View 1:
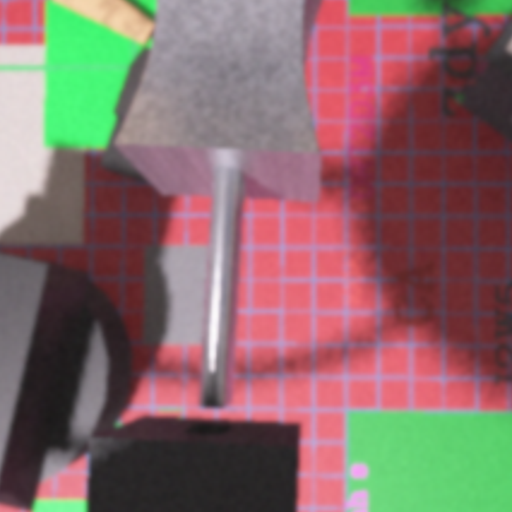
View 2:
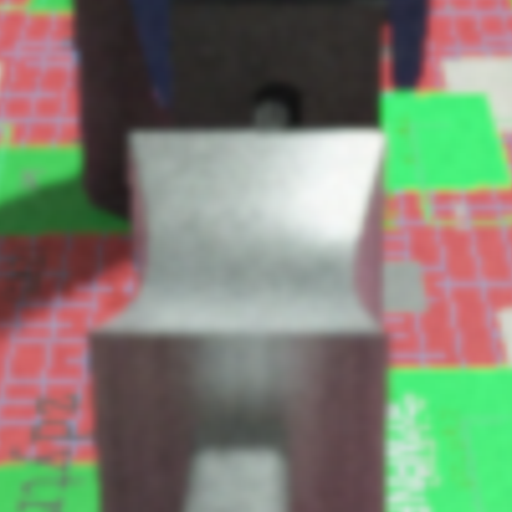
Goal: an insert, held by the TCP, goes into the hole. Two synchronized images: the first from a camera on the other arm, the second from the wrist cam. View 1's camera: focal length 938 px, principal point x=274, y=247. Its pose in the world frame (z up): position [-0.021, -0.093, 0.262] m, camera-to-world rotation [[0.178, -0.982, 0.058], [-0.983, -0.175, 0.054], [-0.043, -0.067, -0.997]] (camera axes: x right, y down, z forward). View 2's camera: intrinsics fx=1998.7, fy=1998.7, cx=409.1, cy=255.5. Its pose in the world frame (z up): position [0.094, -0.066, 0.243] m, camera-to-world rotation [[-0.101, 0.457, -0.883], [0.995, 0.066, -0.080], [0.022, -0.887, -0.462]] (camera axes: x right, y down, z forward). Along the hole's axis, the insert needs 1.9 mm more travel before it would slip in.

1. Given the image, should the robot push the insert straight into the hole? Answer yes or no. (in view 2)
Yes. It's lined up and straight, so guide it straight in.
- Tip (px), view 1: x=216, y=405
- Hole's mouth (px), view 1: x=210, y=428
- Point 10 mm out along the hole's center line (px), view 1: x=216, y=305
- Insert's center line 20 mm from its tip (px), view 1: x=230, y=163
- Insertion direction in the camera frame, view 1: [-0.04, 0.99, -0.10]
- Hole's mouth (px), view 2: x=278, y=149
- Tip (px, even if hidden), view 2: x=272, y=160
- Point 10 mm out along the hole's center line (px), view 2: x=275, y=217
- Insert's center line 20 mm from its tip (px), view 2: x=260, y=310
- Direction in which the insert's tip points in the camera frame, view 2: [-0.02, -0.50, 0.87]
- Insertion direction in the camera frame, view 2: [-0.03, -0.50, 0.87]
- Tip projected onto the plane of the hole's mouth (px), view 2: x=273, y=148
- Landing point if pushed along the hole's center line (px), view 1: x=214, y=428
